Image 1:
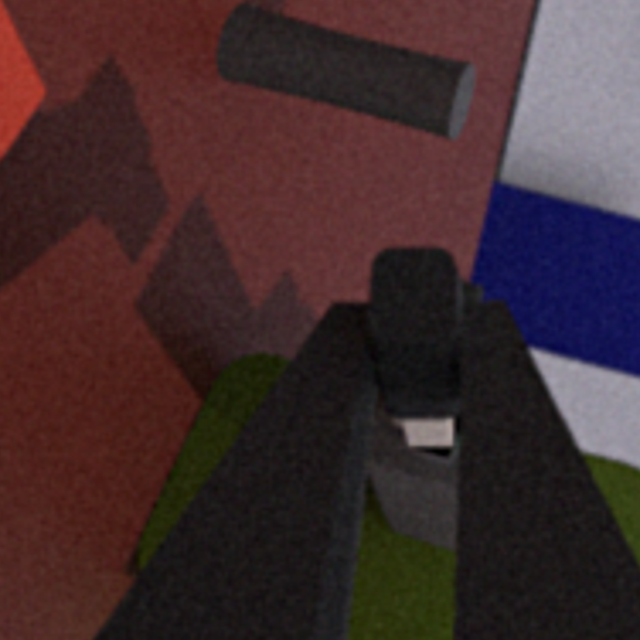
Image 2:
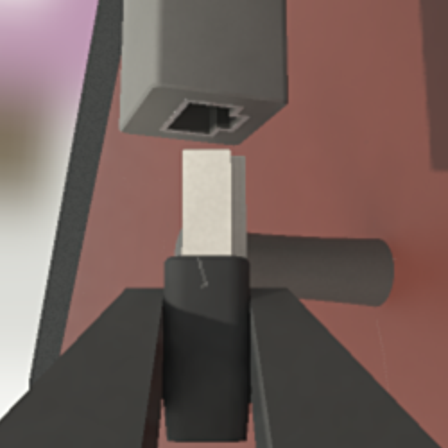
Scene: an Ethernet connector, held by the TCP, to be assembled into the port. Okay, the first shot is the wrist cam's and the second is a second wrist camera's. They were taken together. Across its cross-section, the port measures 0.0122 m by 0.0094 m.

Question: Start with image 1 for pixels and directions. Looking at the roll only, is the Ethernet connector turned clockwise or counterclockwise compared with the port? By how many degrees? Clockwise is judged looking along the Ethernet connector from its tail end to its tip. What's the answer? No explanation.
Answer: counterclockwise, 19°
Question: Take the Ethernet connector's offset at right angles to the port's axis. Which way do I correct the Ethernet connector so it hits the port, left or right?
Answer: right
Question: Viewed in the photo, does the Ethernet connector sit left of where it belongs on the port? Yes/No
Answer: Yes
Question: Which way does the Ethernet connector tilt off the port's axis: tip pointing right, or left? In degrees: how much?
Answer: 0°
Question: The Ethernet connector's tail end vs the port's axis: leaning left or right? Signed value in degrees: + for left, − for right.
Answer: 0
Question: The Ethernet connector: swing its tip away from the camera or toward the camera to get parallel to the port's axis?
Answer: away
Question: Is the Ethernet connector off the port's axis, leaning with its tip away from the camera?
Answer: no
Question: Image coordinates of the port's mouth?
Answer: [440, 418]
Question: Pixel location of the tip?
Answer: [431, 410]
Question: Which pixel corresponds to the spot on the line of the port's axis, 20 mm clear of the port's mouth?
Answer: [433, 374]
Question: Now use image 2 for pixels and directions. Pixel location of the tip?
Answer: [206, 159]
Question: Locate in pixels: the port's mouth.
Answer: [200, 119]
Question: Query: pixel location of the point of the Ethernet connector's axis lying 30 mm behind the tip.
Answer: [206, 371]
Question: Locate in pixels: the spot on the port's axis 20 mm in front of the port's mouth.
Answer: [198, 251]
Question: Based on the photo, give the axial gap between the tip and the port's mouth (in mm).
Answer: 6.7 mm
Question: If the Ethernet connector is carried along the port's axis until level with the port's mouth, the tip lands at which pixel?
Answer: [207, 116]
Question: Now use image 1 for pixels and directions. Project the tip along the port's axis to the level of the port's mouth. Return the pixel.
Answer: [433, 424]
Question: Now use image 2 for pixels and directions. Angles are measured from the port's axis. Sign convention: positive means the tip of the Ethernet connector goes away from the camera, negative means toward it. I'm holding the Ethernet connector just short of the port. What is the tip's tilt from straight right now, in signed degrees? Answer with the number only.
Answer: -2
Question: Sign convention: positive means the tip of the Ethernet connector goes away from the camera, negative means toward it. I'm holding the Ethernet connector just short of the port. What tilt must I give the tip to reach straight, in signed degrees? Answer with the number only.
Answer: 2
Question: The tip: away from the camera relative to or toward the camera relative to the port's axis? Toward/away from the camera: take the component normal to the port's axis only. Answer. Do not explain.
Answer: toward
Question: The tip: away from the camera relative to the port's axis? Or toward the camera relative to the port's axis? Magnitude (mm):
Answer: toward, 1.0 mm
